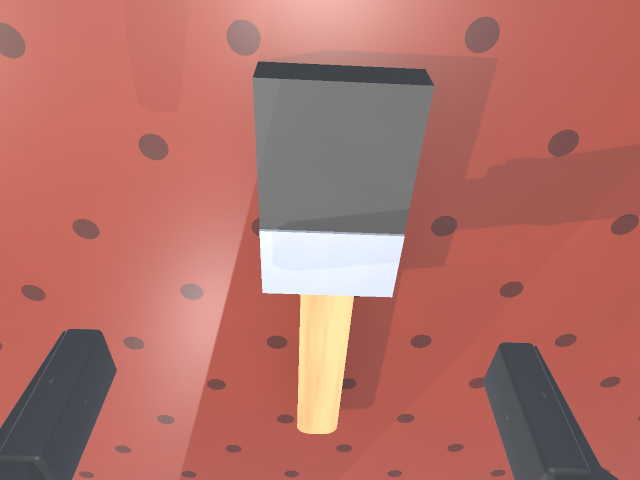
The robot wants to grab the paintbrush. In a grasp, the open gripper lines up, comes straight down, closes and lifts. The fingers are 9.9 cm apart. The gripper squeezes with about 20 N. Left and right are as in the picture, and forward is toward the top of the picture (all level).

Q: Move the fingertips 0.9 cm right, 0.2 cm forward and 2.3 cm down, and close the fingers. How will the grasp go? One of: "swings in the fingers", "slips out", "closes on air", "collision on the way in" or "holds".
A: closes on air

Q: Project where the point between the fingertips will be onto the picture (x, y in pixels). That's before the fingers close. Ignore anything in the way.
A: (336, 288)

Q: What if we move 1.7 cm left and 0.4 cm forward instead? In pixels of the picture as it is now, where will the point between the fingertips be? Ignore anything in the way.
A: (234, 346)

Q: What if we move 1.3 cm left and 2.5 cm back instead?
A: (262, 409)

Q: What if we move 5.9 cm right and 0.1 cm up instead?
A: (528, 358)
